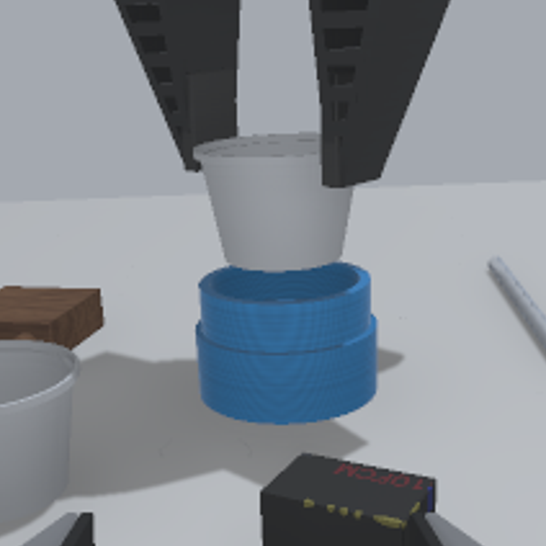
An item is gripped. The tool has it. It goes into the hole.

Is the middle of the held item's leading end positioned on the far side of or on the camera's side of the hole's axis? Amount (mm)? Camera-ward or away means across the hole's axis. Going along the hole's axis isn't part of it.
Hard to tell from this view: somewhere between 9.0 mm to the camera's side and 2.0 mm to the far side. A closer look or another angle would help.
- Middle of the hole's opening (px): x=284, y=279
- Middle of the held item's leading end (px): x=283, y=255
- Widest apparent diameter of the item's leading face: 116 px
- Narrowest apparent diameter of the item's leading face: 29 px
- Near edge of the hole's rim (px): x=285, y=301
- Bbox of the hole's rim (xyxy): [209, 260, 359, 301]
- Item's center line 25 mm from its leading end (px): x=280, y=163
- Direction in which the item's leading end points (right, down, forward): [0.05, 0.91, 0.40]
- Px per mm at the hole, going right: 3.6
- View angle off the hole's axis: 75 degrees
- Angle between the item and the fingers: 0 degrees
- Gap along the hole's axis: 6.7 mm
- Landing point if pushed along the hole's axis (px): x=284, y=279
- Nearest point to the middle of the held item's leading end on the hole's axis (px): x=283, y=255
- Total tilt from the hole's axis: 0 degrees
